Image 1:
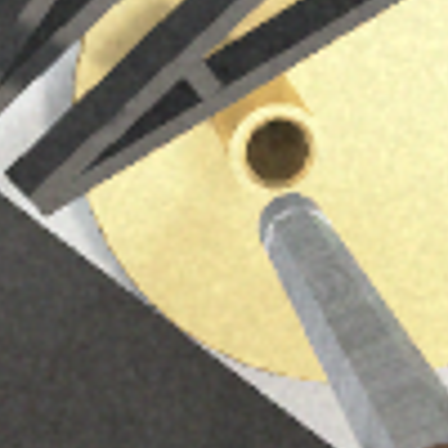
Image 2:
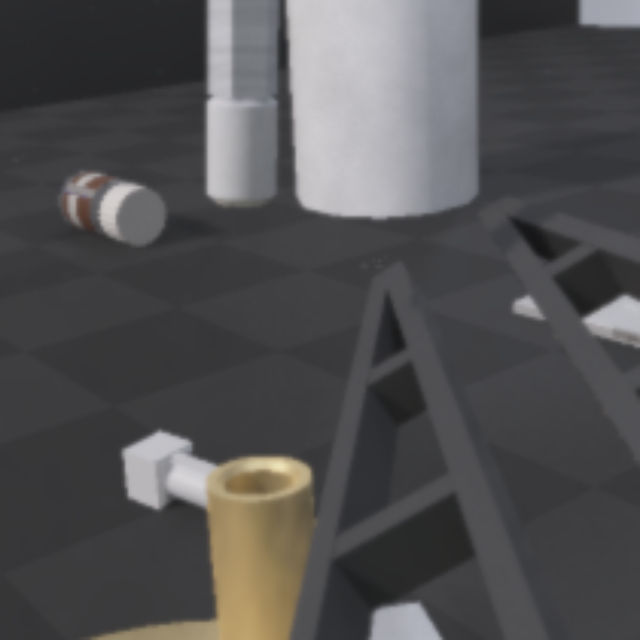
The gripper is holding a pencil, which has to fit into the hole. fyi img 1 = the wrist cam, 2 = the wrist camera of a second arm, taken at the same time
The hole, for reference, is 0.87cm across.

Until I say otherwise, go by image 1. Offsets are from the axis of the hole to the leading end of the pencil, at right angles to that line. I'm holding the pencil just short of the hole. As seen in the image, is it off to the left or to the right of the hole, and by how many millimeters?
To the left, 2.4 mm
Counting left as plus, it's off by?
2.4 mm
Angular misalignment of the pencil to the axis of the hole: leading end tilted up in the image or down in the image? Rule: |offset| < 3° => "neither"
Down
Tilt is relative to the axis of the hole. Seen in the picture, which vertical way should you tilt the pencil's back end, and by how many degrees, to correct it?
Down, 5°
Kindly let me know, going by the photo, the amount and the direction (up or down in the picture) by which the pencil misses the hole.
Down, 1.3 mm
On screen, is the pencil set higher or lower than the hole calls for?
lower
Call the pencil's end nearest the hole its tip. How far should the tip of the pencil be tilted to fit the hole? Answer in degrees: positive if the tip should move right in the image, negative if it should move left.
-2°
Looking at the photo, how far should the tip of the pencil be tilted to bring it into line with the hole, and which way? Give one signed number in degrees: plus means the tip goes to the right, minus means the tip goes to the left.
-2°
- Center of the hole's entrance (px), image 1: (277, 152)
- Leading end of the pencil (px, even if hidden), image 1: (290, 225)
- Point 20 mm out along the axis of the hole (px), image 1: (296, 186)
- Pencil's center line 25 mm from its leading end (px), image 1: (312, 261)
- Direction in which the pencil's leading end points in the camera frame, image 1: [0.02, -0.26, 0.96]
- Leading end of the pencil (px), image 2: (241, 201)
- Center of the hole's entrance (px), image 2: (258, 477)
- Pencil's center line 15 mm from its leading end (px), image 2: (243, 74)
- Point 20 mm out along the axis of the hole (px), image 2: (245, 321)
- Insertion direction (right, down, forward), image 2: [0.08, 0.98, 0.20]
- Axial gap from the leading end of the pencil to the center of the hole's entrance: 34.0 mm
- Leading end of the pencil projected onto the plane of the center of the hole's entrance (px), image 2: (263, 468)
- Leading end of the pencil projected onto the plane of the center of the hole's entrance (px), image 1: (259, 162)
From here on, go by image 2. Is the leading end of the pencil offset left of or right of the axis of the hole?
Right
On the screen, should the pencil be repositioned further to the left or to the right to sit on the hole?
It should be repositioned further to the left.
